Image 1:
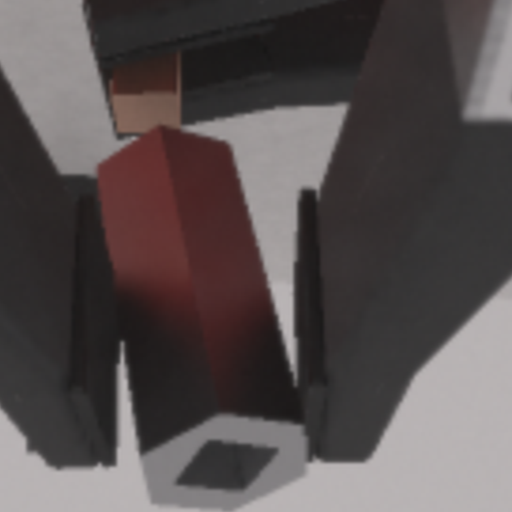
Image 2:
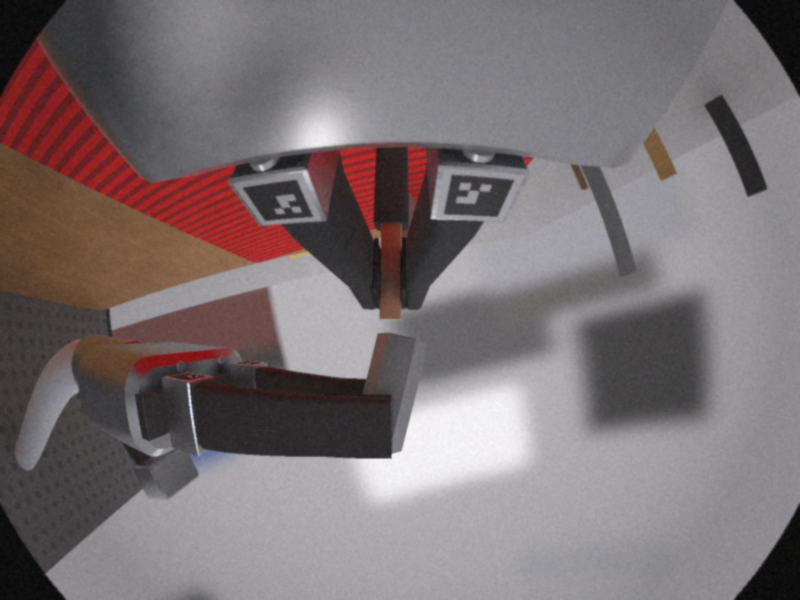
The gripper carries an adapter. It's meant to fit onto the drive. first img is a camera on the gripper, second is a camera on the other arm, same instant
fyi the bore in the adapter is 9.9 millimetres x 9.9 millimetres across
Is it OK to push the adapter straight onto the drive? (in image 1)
Not yet. Tilt the adapter's tail end 8 degrees to the left and 14 degrees further from the camera, pivoting on its leading end. Twist it 30 degrees anticlockwise, as seen from its tail end. Move the adapter 3.2 mm to the left and 4.9 mm nearer to the camera. Then push it straight on.
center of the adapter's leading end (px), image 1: (166, 180)
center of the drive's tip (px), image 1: (146, 113)
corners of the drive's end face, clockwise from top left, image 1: (110, 95), (176, 92), (181, 131), (118, 133)
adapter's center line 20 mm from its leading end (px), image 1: (187, 281)
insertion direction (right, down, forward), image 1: [-0.02, -0.94, 0.34]
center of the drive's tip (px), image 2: (390, 319)
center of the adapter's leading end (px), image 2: (402, 338)
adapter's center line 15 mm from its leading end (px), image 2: (394, 371)
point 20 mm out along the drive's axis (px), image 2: (390, 363)
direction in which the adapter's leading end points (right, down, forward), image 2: [0.23, -0.94, 0.25]
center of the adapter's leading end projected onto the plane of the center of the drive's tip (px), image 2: (402, 319)
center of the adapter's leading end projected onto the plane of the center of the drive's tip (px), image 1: (167, 133)
